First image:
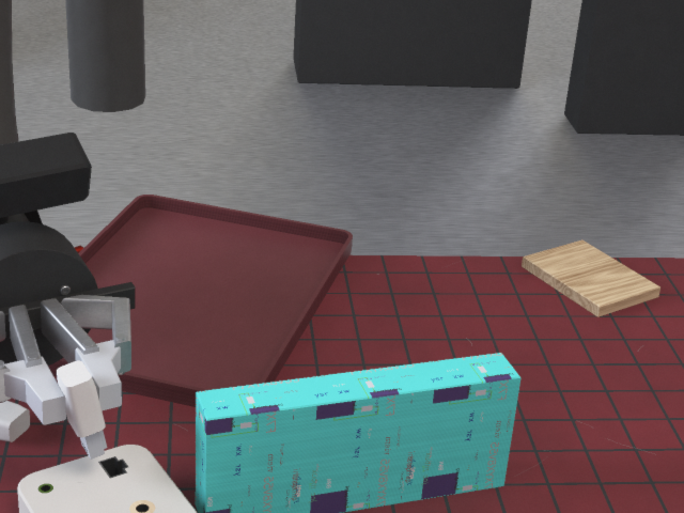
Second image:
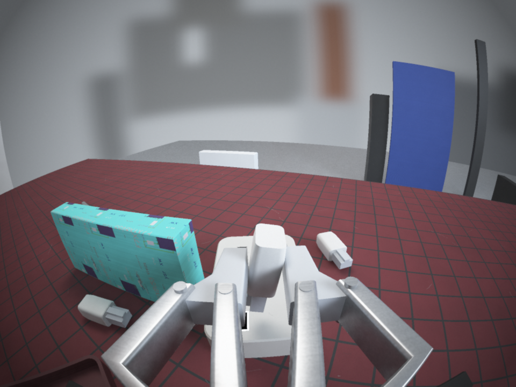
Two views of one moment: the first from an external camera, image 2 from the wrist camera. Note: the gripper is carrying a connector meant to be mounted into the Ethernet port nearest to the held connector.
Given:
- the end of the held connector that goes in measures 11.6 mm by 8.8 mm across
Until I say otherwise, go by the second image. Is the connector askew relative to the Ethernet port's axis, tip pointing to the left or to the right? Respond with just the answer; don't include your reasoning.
Left
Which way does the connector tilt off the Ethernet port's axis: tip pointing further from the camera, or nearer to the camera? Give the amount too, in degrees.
2 degrees further
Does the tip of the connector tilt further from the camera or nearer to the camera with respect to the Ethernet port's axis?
Further
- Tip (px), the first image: (93, 449)
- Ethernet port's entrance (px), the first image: (112, 467)
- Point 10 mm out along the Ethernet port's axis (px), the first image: (112, 449)
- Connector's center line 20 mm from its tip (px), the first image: (84, 414)
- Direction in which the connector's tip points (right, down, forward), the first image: [0.09, 0.84, 0.53]
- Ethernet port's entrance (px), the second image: (240, 320)
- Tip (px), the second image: (256, 303)
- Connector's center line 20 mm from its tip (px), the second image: (262, 276)
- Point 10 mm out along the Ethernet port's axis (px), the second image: (239, 310)
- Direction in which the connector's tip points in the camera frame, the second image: [-0.13, 0.91, 0.39]
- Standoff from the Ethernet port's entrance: 13.7 mm
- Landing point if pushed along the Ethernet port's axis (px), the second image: (257, 318)
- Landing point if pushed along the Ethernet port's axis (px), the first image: (94, 474)
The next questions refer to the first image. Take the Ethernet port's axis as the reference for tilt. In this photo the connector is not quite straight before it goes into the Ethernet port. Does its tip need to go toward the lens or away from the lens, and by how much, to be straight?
Toward the lens, 2°
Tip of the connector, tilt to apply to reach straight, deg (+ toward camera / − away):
2°
